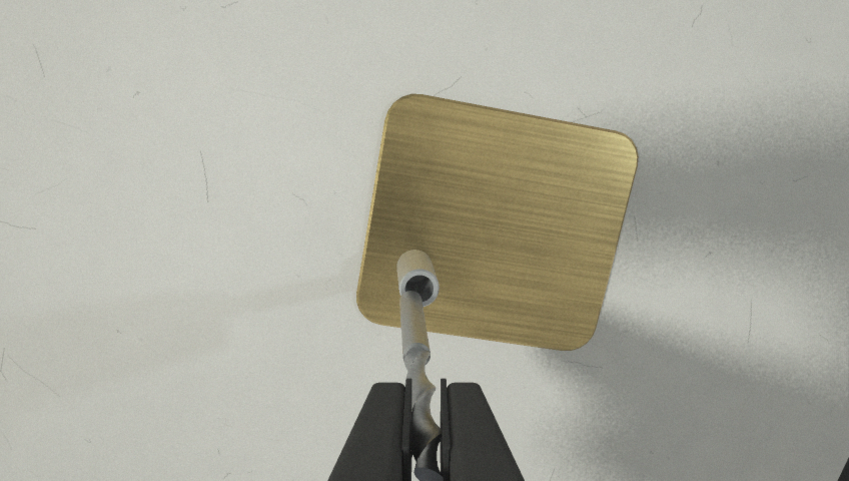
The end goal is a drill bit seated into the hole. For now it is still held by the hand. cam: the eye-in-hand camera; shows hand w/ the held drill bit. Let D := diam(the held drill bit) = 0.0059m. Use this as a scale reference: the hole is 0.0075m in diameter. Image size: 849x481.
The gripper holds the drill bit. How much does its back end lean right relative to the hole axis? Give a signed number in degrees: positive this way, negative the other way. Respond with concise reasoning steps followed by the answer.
Leading end at (410, 300)
50 mm back along its center line: (421, 400)
If it were straight, that would be at (425, 390)
The difference has a component of 5.4 px left
At about 5.53 px/mm, that's 5.4 / 5.53 = 1.0 mm
Its back end leans asin(1.0 / 50) = 1° that way, so its leading end points right
Final answer: -1

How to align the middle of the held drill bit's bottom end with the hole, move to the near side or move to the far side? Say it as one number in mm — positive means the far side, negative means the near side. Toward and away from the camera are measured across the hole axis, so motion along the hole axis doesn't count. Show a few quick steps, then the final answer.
Leading end at (410, 300), hole at (419, 288)
Gap along the axis ≈ 1.2 mm
Pushed straight in, it lands at (410, 299)
Its miss has a component of 8.3 px to the far side
Scale that way ≈ 3.64 px/mm
Offset = 8.3 / 3.64 = 2.3 mm
Final answer: -2.3

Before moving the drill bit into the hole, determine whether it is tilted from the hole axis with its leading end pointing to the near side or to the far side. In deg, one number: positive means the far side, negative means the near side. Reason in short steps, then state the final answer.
Leading end at (410, 300)
50 mm back along its center line: (421, 400)
If it were straight, that would be at (425, 390)
The difference has a component of 9.0 px to the far side
At about 5.03 px/mm, that's 9.0 / 5.03 = 1.8 mm
Its back end leans asin(1.8 / 50) = 2° that way, so its leading end points to the near side
Final answer: -2
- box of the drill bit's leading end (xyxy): [401, 292, 419, 308]
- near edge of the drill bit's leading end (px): (409, 292)
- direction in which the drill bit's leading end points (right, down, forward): [-0.07, -0.27, 0.96]
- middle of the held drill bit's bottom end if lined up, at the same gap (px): (419, 290)
